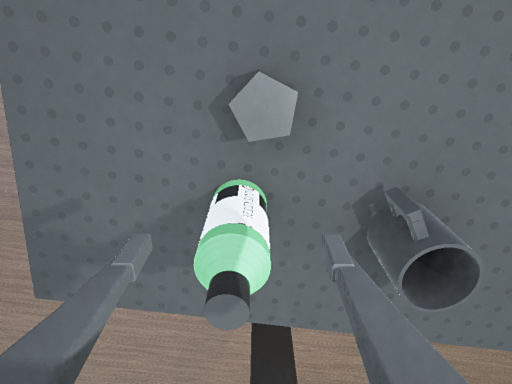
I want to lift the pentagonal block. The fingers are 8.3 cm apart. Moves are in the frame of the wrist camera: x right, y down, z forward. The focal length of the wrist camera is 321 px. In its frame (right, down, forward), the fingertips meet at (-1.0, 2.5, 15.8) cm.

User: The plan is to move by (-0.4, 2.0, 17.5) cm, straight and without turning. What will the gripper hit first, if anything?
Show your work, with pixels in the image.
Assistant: Path of the gripper's tip: (236, 241) to (242, 235)
Height above the table: 16.9 cm to 1.6 cm
After 13.3 cm, the body of the gripper hits the bottle at (212, 325).
Answer: The bottle

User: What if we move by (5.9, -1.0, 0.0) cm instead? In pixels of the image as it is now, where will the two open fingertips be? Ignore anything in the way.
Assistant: (272, 221) and (441, 222)

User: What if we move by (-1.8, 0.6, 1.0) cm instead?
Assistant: (124, 250) and (283, 250)

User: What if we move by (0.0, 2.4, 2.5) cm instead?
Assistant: (166, 276) and (312, 277)

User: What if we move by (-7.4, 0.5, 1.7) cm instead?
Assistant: (26, 245) and (179, 246)

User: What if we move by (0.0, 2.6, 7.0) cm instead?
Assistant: (184, 262) and (300, 263)

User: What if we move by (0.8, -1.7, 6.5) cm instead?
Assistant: (193, 202) and (313, 202)

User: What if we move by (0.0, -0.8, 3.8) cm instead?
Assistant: (172, 219) and (308, 220)

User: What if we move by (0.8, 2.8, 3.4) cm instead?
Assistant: (183, 279) and (322, 279)
